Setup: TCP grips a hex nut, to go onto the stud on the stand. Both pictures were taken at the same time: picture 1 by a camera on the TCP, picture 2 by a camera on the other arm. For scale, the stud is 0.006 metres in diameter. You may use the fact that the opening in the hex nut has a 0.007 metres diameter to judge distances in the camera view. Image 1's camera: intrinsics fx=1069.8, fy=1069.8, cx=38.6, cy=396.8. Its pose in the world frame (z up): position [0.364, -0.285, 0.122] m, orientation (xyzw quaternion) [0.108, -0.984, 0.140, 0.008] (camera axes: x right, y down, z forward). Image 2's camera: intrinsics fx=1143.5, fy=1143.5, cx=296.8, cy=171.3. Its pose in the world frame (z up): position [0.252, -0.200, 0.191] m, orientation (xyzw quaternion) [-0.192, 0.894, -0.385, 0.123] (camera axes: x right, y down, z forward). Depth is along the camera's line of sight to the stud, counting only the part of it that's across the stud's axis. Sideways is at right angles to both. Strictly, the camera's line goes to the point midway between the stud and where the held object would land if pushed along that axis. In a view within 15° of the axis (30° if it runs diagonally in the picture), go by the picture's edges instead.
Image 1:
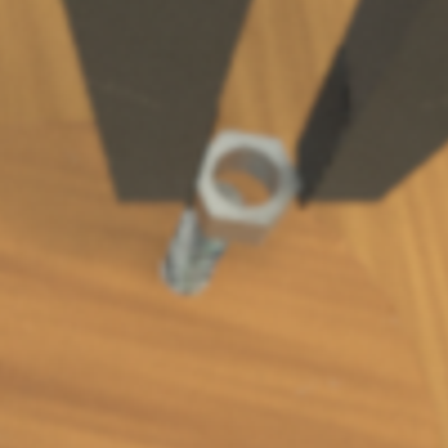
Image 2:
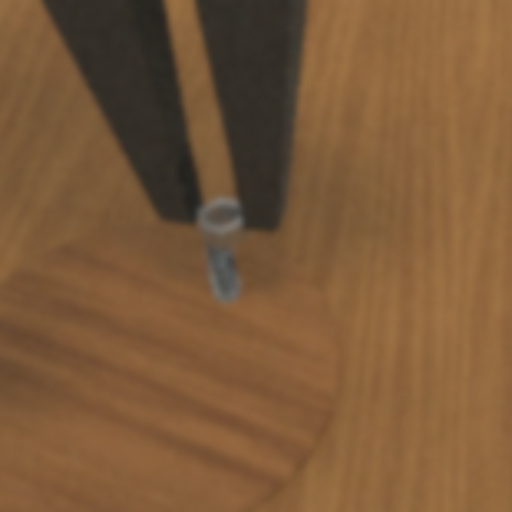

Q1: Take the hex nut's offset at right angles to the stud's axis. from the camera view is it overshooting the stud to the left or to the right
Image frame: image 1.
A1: to the right
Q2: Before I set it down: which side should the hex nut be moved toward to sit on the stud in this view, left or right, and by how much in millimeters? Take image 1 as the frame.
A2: Left, 1.8 millimeters
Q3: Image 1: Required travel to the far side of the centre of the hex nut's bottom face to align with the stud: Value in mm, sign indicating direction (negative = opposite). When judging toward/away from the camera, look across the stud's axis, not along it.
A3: -1.0
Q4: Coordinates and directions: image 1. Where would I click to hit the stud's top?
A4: (216, 204)
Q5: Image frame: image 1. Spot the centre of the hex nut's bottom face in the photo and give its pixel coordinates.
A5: (236, 201)
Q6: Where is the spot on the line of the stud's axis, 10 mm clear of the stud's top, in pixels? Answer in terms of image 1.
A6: (238, 157)
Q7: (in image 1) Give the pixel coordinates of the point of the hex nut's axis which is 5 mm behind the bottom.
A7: (245, 177)
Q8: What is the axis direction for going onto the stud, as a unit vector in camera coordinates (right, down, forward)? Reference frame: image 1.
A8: [-0.05, 0.27, 0.96]
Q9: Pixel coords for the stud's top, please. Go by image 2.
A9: (216, 233)
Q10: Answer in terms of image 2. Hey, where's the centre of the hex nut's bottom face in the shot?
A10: (225, 233)
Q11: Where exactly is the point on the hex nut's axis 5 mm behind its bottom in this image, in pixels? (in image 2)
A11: (222, 215)
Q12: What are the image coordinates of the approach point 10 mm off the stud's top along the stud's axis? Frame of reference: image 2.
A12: (210, 199)
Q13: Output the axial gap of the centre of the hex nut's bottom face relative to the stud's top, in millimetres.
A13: 0.4 mm
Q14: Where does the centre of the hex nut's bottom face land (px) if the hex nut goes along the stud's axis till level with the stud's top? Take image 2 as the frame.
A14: (225, 234)
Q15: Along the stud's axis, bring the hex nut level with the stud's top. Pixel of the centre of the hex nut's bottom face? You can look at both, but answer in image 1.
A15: (236, 203)
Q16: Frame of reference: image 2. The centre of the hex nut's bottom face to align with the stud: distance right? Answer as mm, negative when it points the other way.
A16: -1.9
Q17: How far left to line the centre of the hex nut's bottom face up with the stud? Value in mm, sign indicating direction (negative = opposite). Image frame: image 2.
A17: +1.9
